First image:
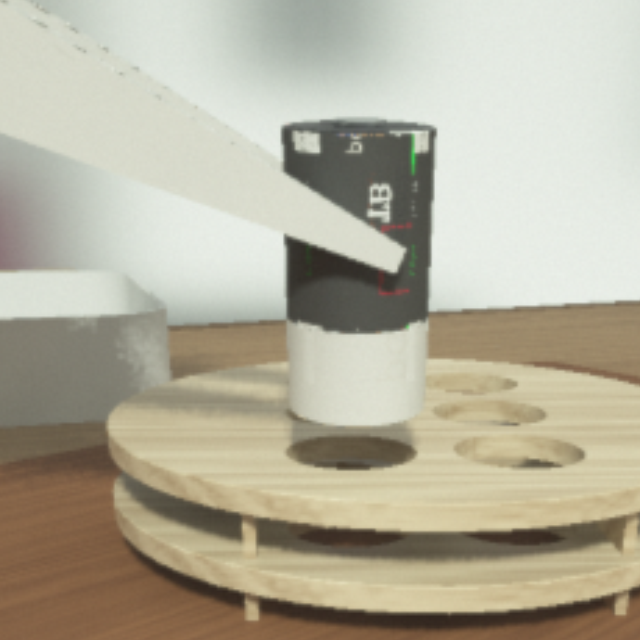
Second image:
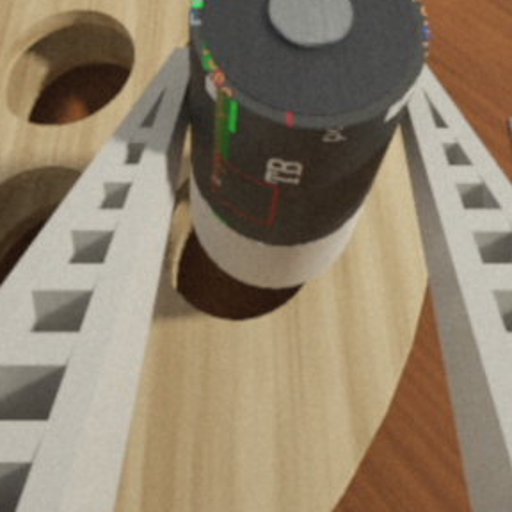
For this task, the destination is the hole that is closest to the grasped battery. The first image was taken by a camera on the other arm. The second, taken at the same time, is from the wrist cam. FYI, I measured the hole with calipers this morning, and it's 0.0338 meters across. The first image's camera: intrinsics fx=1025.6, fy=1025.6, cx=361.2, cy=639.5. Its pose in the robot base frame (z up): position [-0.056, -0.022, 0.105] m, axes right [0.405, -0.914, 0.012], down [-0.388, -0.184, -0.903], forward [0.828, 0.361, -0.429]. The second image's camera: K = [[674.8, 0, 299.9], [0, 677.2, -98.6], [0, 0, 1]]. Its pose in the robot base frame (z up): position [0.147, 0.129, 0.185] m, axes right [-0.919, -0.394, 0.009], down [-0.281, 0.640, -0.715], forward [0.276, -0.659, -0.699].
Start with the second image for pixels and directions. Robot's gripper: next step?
Tilt the grasped battery's upper end 6° left, pivoting on its lower end. Move the grasped battery 7 mm left. Then slide it straight in.
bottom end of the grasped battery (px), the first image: (356, 405)
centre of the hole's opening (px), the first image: (351, 451)
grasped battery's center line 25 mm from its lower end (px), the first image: (357, 299)
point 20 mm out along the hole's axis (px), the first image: (351, 372)
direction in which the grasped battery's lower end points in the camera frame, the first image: [-0.01, 0.86, 0.52]
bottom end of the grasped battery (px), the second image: (274, 196)
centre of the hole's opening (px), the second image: (241, 229)
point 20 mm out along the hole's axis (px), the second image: (236, 190)
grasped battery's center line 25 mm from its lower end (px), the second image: (286, 137)
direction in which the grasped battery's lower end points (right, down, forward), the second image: [-0.11, 0.71, 0.70]
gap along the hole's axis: 13 mm
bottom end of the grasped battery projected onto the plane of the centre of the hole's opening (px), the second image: (275, 222)
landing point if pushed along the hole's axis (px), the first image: (356, 459)
